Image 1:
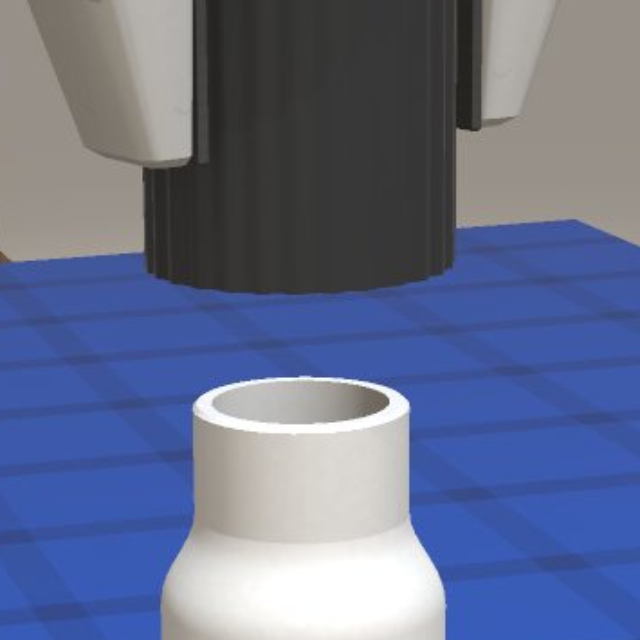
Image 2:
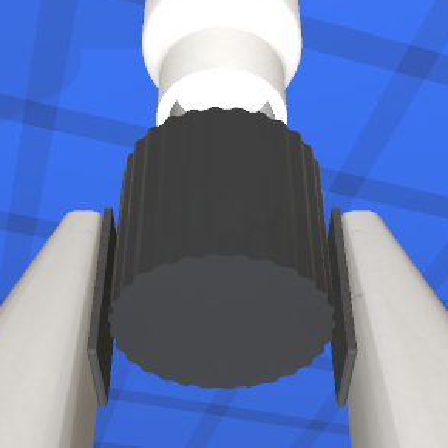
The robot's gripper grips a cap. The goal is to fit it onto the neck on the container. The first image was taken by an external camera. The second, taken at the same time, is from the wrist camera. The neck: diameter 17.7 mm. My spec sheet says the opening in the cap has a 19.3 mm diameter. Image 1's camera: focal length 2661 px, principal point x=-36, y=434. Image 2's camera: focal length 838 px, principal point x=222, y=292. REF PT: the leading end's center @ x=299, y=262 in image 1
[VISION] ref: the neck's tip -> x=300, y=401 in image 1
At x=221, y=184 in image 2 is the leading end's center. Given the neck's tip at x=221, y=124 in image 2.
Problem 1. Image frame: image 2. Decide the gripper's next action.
It's lined up and straight, so push it straight on.
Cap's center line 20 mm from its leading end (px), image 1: x=296, y=14
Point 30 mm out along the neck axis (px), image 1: x=296, y=35
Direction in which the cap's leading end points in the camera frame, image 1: [0.04, 0.97, 0.26]
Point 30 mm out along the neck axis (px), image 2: x=221, y=298
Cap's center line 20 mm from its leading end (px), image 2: x=221, y=310
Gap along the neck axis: 12 mm
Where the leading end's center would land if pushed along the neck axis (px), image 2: x=221, y=124
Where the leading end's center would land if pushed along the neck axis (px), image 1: x=300, y=401
